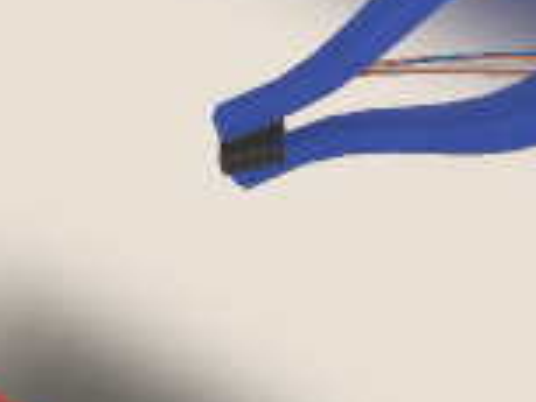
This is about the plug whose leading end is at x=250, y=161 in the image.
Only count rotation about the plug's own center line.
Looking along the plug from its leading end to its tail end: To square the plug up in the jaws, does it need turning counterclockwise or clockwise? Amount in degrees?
0°
